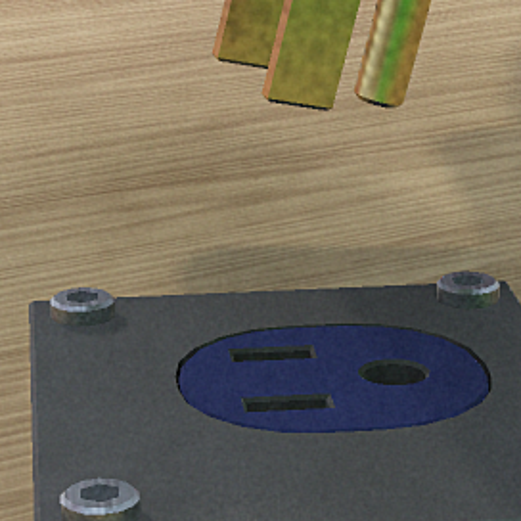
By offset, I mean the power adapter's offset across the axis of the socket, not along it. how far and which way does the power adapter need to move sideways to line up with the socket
1.3 mm right
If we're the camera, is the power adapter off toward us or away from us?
away from us
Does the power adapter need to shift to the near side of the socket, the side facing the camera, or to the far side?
near
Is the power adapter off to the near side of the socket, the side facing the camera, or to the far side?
far
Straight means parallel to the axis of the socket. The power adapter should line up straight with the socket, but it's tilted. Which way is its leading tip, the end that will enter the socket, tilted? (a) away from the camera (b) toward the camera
b
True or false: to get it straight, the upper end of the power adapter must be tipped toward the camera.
True
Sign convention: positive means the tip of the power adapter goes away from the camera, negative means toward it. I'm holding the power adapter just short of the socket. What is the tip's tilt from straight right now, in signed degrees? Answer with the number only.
-2
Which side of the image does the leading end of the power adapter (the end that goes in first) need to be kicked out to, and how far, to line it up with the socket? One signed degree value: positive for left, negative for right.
-14°
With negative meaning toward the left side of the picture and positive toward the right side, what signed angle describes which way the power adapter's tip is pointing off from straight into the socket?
-14°
